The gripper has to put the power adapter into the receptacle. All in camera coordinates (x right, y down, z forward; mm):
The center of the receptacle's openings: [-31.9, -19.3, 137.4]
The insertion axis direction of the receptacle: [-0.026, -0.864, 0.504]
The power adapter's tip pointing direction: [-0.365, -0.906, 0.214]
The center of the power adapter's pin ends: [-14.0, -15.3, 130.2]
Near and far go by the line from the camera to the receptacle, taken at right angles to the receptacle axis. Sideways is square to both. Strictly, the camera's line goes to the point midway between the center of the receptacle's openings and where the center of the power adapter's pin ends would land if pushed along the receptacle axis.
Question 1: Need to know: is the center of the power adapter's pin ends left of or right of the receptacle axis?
Right

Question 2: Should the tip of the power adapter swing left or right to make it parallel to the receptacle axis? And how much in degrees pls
Right, 23°

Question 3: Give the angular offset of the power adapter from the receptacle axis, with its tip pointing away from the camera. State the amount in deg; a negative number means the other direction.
-13

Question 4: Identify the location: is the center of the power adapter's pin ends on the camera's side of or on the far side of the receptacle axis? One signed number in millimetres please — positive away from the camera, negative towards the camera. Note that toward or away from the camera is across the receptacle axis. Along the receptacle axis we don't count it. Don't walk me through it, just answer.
-8
